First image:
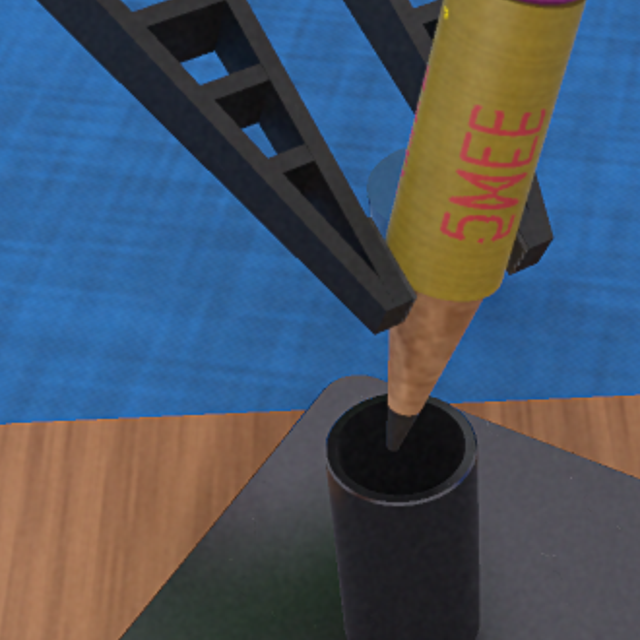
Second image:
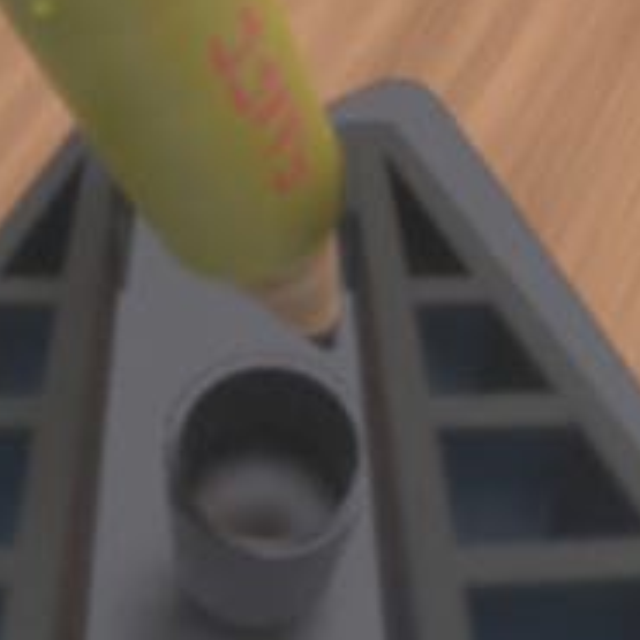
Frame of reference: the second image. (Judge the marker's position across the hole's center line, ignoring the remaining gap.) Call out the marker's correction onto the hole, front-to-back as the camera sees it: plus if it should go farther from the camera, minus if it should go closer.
-10.2 mm
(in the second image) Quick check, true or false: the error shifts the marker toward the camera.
False
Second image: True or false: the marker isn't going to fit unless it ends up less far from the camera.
True
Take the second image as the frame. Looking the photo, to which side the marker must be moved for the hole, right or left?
Left
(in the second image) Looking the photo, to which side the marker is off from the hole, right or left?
Right
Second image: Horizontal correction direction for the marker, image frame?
left
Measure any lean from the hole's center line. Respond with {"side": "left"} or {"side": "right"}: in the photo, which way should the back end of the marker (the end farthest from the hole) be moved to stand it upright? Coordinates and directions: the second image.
{"side": "right"}
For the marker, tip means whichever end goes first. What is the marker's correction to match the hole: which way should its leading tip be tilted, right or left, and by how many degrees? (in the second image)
Left, 16 degrees
